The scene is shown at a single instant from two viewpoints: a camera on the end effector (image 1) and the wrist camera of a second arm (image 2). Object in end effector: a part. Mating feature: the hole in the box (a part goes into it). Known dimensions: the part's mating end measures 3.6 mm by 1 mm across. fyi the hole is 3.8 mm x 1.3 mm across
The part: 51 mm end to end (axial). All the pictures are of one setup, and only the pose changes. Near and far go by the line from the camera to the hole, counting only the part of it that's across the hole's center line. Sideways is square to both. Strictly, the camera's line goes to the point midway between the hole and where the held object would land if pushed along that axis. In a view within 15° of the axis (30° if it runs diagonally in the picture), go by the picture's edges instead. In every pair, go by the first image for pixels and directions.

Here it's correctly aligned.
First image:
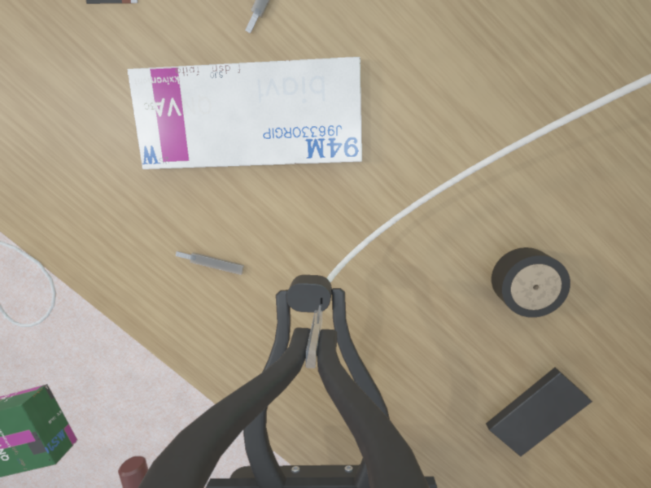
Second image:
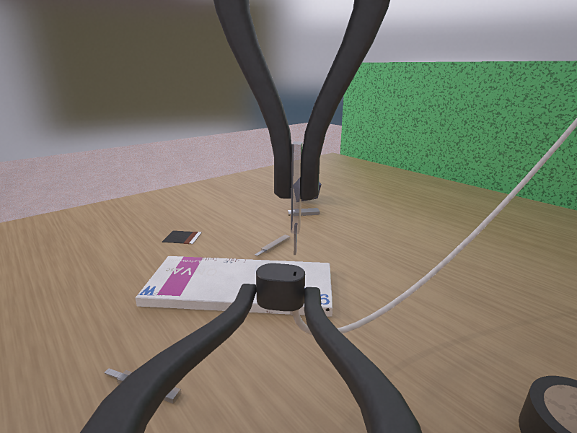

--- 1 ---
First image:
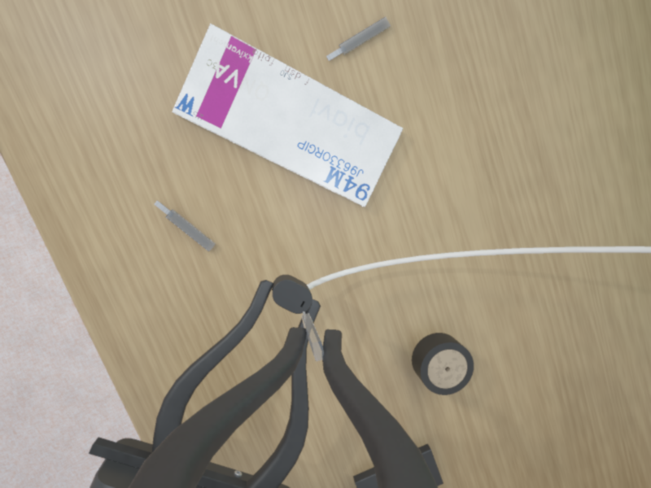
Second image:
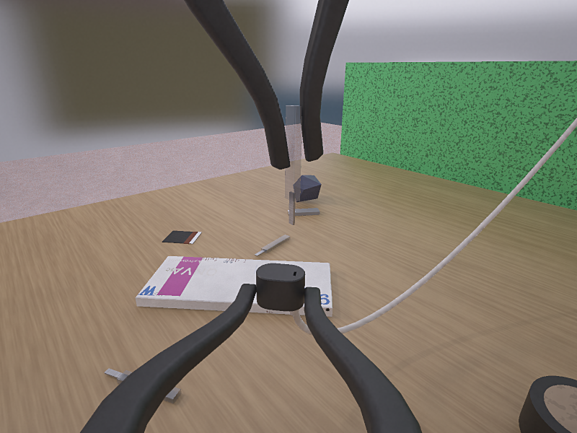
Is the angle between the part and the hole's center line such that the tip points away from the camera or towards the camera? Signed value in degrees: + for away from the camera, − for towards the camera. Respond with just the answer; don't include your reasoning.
1
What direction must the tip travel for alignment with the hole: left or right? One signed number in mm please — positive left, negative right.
-1
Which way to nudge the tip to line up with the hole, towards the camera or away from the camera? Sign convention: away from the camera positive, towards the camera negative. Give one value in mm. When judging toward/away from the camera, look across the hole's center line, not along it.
2
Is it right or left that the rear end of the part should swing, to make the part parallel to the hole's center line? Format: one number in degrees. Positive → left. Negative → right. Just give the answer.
1
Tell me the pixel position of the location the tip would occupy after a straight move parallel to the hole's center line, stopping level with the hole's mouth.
(300, 301)

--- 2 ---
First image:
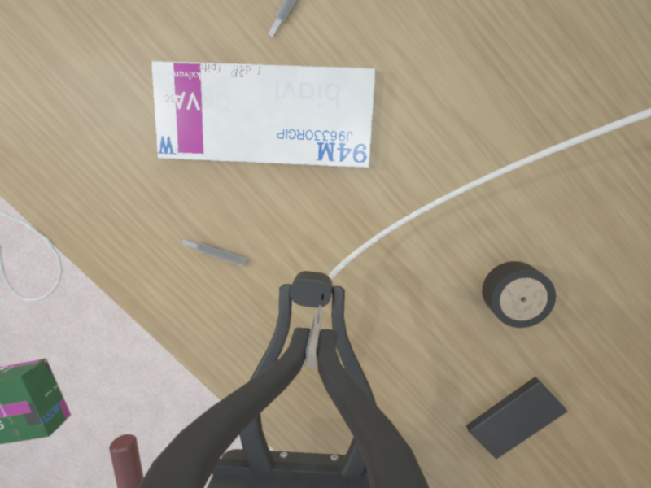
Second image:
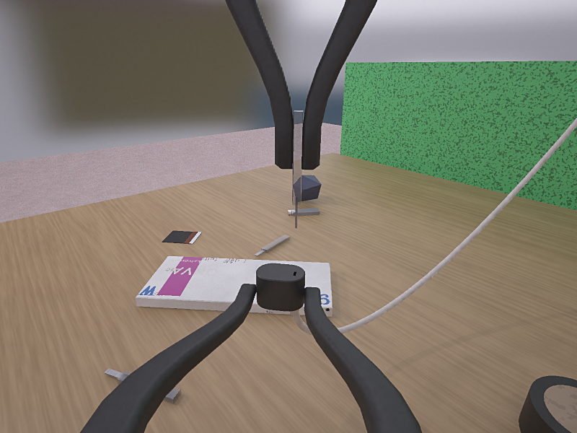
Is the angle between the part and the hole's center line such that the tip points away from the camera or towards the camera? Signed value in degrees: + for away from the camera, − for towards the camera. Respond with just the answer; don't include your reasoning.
0
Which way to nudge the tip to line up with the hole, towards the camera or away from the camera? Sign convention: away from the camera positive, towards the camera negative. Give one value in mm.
2
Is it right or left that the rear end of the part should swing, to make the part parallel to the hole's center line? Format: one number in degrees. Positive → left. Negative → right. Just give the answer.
0
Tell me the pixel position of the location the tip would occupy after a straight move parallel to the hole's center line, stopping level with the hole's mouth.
(322, 292)

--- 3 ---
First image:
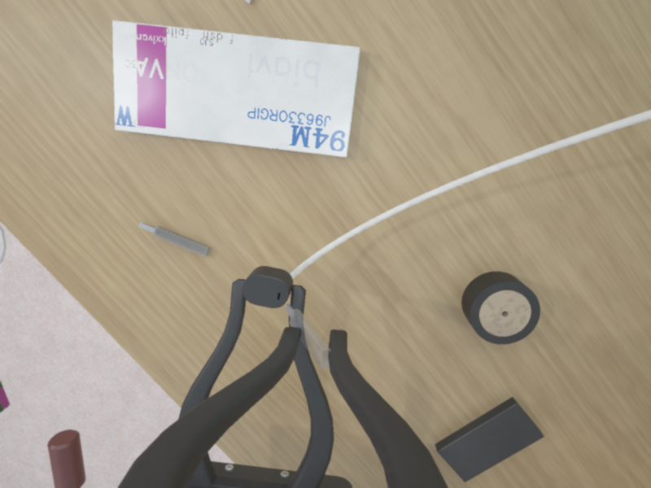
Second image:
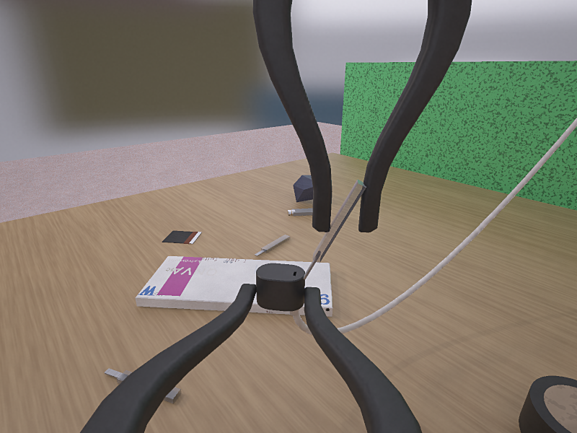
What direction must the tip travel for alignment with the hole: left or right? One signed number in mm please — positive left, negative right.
6
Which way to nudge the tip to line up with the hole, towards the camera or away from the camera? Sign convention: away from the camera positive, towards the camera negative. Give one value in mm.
-3
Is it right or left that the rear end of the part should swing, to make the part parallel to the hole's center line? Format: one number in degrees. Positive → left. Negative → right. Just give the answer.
25
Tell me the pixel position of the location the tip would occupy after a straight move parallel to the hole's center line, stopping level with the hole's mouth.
(287, 305)

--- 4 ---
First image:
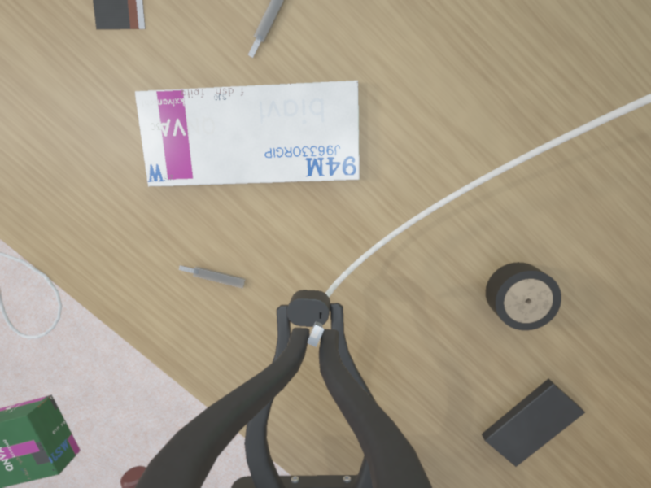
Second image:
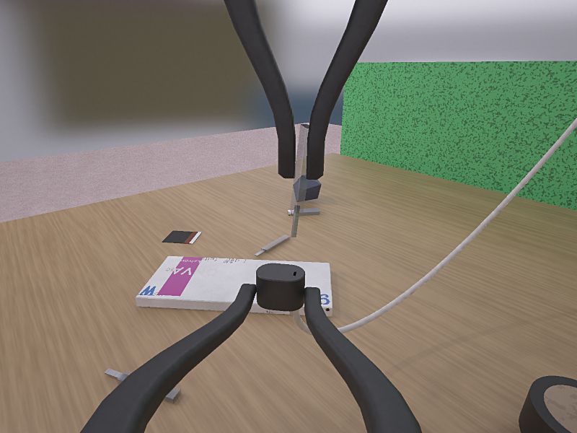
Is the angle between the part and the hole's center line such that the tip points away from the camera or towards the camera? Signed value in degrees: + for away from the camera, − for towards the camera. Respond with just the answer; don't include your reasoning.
21
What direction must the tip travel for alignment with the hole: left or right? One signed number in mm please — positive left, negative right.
-1
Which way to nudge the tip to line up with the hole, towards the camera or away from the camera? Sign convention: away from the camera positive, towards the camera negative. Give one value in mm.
0
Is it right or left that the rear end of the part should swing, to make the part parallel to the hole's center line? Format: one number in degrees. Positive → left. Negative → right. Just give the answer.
1
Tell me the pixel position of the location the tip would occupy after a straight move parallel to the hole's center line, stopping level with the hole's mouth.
(318, 314)
